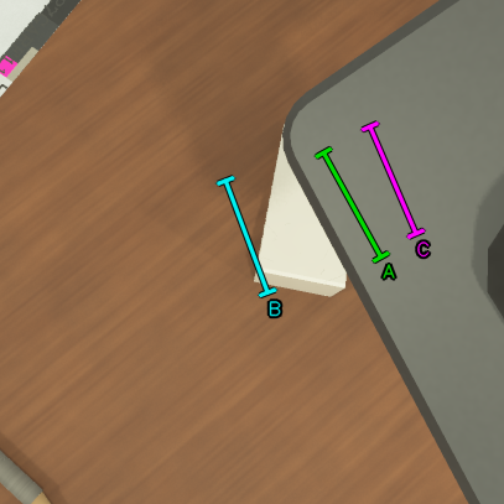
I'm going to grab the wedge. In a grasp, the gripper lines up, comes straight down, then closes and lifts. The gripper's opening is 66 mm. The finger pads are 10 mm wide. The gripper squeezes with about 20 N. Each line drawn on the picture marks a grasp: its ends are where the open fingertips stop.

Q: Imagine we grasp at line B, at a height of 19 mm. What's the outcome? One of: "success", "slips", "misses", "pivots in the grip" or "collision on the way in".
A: slips
